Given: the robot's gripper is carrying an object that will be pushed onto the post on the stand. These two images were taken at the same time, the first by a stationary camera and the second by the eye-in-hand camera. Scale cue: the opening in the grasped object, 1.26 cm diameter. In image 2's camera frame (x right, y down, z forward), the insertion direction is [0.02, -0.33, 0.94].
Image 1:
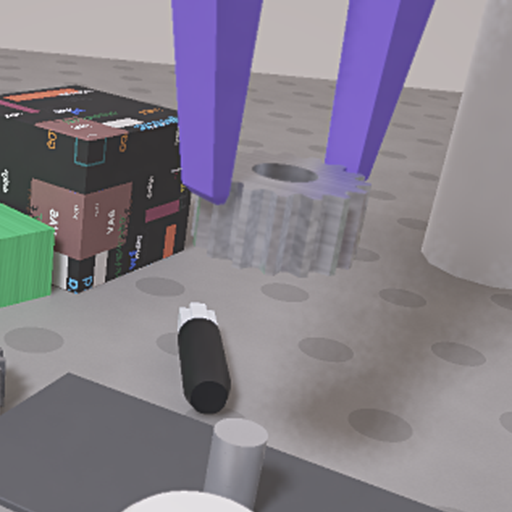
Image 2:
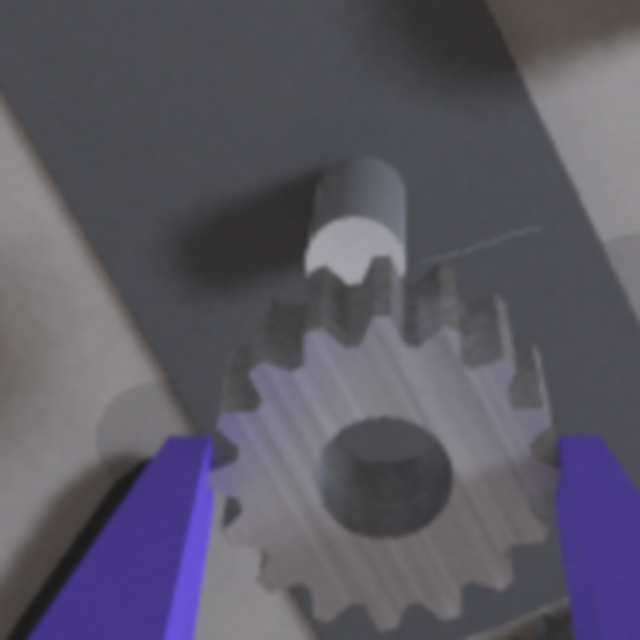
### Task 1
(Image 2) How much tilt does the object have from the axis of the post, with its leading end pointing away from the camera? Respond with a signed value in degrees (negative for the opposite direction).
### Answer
0
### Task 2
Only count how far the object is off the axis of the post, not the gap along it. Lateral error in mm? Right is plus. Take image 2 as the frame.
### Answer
4.1 mm
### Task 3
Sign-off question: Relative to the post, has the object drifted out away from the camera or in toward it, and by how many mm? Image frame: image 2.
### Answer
In toward the camera, 3.8 mm
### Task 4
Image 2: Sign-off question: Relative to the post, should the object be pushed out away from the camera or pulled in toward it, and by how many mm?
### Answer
Out away from the camera, 3.8 mm
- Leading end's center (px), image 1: [272, 246]
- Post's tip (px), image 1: [241, 432]
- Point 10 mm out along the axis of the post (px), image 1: [248, 393]
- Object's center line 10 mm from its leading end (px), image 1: [281, 196]
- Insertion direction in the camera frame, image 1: [-0.11, 0.87, 0.47]
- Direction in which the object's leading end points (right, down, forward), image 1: [-0.10, 0.87, 0.48]
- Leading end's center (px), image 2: [384, 406]
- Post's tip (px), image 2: [355, 263]
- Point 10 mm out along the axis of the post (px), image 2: [352, 295]
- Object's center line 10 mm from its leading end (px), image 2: [384, 454]
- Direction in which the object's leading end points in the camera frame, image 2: [0.00, -0.33, 0.94]
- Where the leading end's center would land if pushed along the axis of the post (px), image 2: [390, 237]
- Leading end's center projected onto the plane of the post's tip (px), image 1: [236, 444]
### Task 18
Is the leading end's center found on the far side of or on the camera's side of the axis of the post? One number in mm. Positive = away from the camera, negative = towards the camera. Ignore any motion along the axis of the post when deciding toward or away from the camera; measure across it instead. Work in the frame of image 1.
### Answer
-5.5
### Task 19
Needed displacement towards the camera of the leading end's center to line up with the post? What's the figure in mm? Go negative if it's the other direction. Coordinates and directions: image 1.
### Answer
-5.5
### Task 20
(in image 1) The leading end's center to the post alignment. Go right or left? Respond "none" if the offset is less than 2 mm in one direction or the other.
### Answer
none
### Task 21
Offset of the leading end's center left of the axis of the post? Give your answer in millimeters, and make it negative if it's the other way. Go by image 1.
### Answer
+0.6
